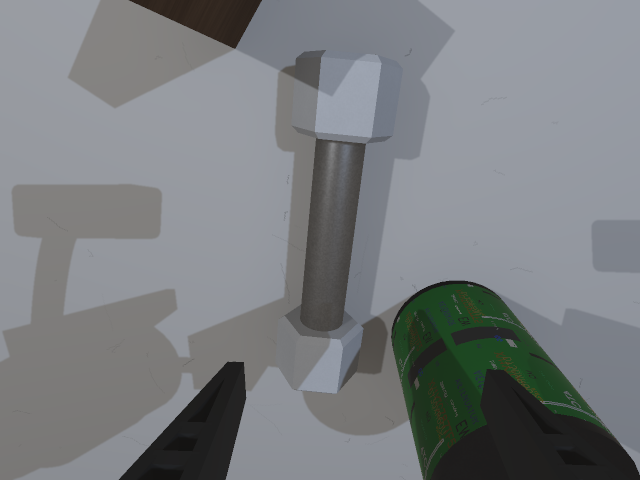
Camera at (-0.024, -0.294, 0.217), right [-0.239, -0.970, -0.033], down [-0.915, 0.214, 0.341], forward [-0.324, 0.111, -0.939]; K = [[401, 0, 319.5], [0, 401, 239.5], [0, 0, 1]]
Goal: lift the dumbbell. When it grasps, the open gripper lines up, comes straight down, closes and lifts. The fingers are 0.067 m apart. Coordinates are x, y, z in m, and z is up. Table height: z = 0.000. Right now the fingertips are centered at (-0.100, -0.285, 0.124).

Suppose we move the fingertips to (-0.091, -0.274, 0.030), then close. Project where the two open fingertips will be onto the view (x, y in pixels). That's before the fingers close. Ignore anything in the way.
(258, 242) and (392, 245)

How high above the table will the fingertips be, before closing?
0.030 m

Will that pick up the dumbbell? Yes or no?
No

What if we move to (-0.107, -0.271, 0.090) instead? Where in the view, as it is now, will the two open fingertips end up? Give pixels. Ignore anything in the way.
(236, 339) and (416, 344)

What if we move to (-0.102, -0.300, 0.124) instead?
(300, 376) and (542, 383)

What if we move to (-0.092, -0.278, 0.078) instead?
(248, 285) and (422, 289)

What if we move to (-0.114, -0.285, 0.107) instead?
(270, 376) and (471, 383)

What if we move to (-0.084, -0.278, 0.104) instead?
(224, 300) and (434, 305)

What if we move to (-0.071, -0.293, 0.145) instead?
(221, 326) and (546, 335)
